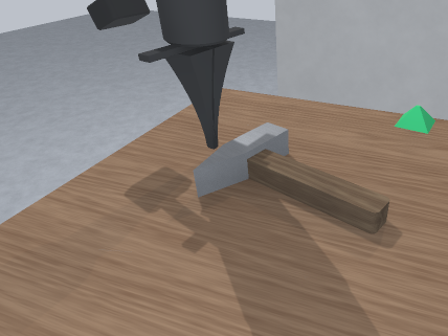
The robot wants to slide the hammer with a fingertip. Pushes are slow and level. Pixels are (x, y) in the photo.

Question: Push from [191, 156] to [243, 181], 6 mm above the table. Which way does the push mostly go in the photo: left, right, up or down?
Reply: right

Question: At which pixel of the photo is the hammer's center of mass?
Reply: [253, 156]

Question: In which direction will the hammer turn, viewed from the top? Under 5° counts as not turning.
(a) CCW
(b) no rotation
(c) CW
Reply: a
